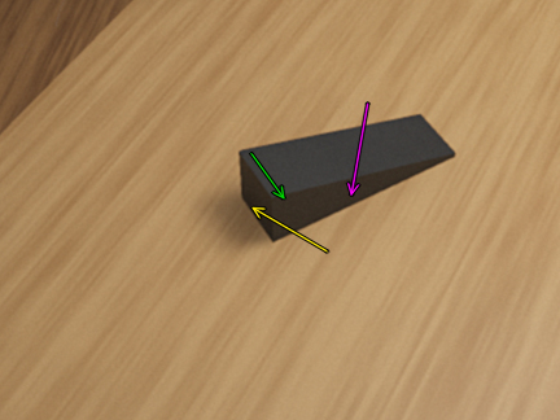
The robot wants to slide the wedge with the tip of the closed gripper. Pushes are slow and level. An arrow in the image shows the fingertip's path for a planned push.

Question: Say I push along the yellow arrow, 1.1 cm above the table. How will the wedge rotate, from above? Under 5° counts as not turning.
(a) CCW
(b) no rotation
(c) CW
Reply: c
